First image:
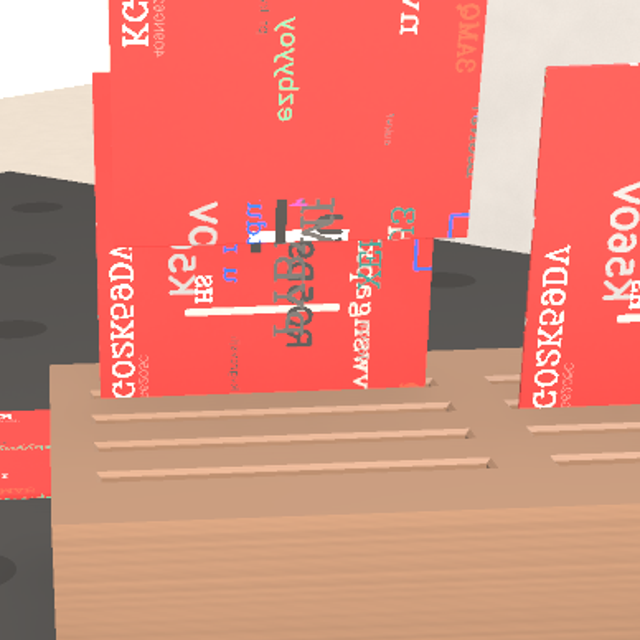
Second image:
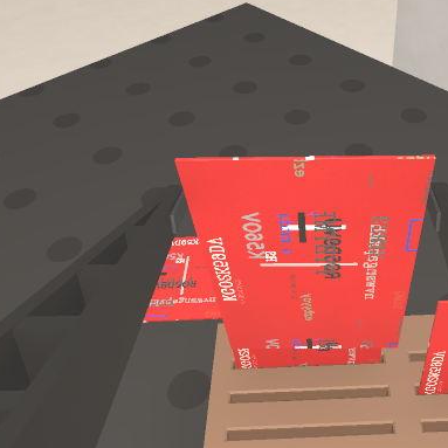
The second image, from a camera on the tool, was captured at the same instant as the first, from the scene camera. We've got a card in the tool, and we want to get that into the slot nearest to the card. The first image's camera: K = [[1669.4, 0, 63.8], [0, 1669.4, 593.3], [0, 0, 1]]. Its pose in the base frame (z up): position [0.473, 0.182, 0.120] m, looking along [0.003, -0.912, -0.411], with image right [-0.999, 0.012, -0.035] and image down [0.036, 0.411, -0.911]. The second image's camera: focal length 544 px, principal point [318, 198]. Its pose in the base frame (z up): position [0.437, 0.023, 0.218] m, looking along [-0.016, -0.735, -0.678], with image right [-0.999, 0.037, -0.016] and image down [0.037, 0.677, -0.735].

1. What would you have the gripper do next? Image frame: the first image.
Tilt the card's tail end 6° to the far side, pivoting on its lower end. Roll it 2° counterclockwise, as seen from its tail end. Shift the card 2 mm left and 2 mm to the near side. Then guide it straight in.
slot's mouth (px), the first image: [272, 413]
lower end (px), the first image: [289, 242]
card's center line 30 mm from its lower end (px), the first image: [295, 41]
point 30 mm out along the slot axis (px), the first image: [275, 224]
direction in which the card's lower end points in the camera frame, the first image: [0.04, 0.87, 0.50]
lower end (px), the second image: [314, 347]
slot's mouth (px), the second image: [309, 393]
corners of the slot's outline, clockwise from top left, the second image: [230, 393], [387, 386], [388, 394], [229, 401]
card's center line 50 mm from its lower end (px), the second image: [309, 258]
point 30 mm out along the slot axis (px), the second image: [306, 347]
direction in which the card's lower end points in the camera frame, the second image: [0.02, 0.66, 0.75]
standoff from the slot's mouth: 27 mm
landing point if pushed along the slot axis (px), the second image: [315, 388]
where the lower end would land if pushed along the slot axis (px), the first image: [286, 408]

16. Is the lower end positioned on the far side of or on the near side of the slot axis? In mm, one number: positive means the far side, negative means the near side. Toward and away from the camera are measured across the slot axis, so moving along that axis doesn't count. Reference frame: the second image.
+2
